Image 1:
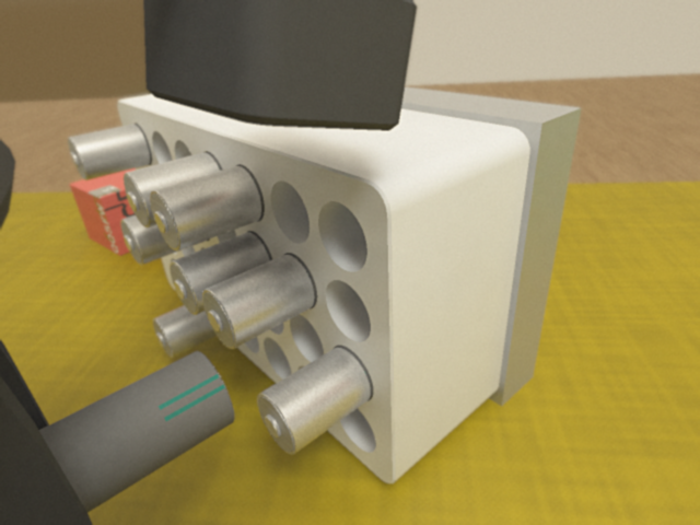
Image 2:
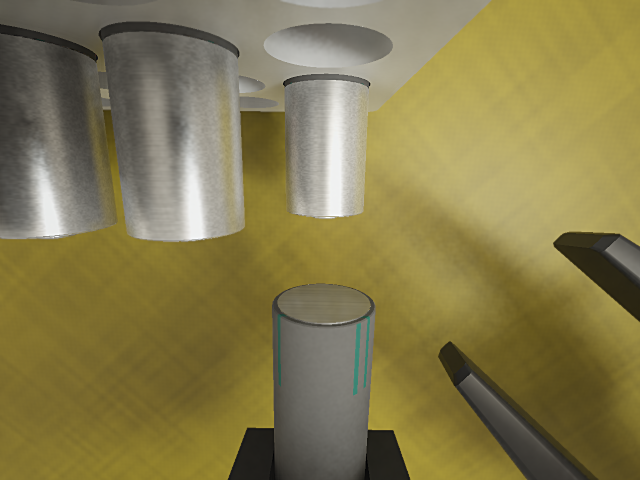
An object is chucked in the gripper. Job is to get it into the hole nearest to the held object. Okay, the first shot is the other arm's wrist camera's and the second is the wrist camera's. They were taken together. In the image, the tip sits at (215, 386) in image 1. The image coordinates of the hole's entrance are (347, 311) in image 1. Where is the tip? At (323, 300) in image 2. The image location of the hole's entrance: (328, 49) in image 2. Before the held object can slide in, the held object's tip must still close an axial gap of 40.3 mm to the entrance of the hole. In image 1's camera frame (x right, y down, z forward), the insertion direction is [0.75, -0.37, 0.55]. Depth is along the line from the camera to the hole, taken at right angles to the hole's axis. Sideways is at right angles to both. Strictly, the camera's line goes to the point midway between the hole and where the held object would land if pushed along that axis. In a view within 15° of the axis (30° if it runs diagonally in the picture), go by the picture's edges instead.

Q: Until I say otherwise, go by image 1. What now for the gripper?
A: It's lined up and straight, so slide it straight in.
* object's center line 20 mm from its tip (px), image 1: (126, 435)
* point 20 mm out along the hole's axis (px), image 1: (287, 344)
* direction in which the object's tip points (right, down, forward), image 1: [0.75, -0.36, 0.55]
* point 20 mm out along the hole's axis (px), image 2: (325, 185)
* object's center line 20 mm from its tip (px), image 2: (321, 397)
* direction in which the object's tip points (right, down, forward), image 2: [0.02, -0.97, -0.23]
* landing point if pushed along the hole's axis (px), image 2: (328, 50)
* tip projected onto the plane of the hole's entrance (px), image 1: (347, 311)
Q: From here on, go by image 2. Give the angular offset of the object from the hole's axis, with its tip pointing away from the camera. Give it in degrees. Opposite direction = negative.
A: 0
